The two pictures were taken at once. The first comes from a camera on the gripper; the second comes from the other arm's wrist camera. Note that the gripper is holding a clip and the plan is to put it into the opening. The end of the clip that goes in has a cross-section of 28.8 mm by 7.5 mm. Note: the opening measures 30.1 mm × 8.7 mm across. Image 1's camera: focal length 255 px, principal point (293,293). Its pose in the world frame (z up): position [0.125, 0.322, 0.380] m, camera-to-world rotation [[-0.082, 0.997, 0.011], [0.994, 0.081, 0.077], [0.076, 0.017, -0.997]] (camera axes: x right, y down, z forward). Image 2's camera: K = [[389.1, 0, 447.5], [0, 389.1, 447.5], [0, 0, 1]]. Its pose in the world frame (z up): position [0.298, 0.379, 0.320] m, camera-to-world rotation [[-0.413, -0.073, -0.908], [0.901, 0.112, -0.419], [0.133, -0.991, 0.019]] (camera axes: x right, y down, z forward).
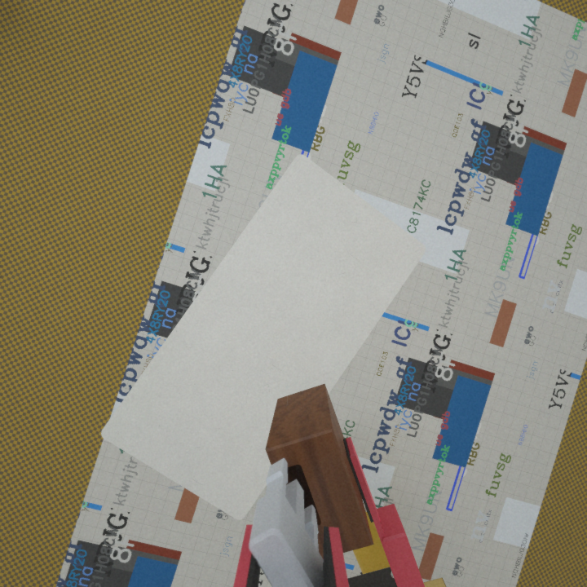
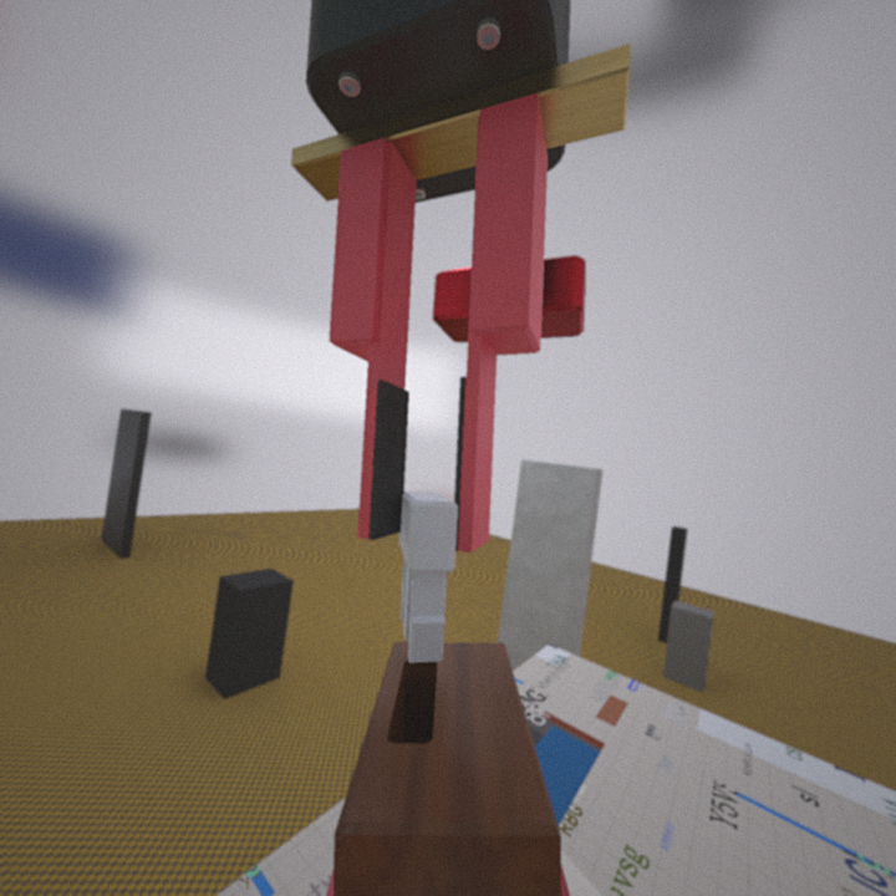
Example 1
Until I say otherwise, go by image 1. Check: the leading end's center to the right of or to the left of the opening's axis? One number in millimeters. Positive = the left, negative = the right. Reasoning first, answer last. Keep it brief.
Leading end at (292,488), opening at (302,496)
Gap along the axis ≈ 7.8 mm
Pushed straight in, it lands at (293,474)
Its miss has a component of 9.8 px to the left
Scale that way ≈ 2.21 px/mm
Offset = 9.8 / 2.21 = 4.4 mm
Answer: +4.4

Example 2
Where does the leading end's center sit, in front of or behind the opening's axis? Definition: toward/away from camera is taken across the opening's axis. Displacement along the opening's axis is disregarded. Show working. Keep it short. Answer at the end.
Image 1: leading end at (292,488), opening at (302,496)
Image 2: leading end at (419,636), opening at (416,694)
Let g be the gap along the axis, d the offset away from image 1's camera, and s the offset to the right in image 1
s ≈ -4.4 mm
In image 1 it looks -2.6 mm out along the axis: 0.66 g + 0.75 d + 0.02 s = -2.6
In image 2 it looks 12.4 mm out along the axis: 0.86 g - 0.45 d - 0.23 s = 12.4
Solving: g = 7.9 mm, d = -10.3 mm
Answer: In front

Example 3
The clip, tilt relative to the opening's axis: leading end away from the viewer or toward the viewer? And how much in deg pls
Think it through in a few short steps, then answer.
Leading end at (292,488)
30 mm back along its center line: (290,565)
If it were straight, that would be at (286,568)
The difference has a component of 3.4 px toward the viewer
At about 3.08 px/mm, that's 3.4 / 3.08 = 1.1 mm
Its tail end leans asin(1.1 / 30) = 2° that way, so its leading end points away from the viewer
Answer: 2° away

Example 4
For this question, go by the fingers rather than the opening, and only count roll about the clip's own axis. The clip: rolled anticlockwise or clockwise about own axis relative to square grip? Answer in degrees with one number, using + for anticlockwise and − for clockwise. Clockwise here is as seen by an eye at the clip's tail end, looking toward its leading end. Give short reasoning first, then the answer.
Across its leading end, its midline runs from (284,492) to (300,483)
Square in the fingers, that would run from (283,488) to (301,488)
So it's rolled about 32° anticlockwise
Answer: +32

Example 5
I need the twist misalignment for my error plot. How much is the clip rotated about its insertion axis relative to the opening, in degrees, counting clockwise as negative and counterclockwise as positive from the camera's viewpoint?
11°

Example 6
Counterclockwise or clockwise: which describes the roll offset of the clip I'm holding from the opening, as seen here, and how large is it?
Counterclockwise, 11°.
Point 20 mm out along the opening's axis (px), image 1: (301,541)
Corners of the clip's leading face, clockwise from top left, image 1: (269,466), (284,457), (315,510), (300,518)
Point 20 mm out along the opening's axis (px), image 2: (416,604)
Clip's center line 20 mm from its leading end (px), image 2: (423,556)
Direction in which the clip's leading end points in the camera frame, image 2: [-0.05, 1.00, -0.05]
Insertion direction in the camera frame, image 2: [0.00, 1.00, -0.03]
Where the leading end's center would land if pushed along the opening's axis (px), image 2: (419,667)

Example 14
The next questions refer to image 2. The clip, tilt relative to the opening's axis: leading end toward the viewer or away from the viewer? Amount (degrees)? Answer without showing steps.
1° toward
